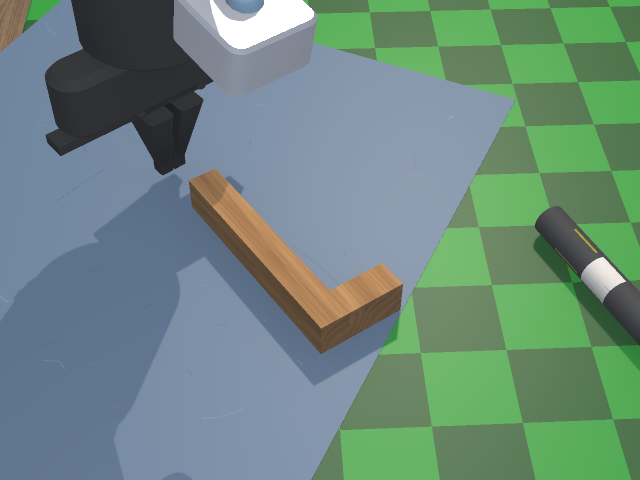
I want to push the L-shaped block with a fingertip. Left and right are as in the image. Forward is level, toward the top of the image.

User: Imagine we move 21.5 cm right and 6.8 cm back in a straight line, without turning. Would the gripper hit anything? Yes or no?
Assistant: Yes
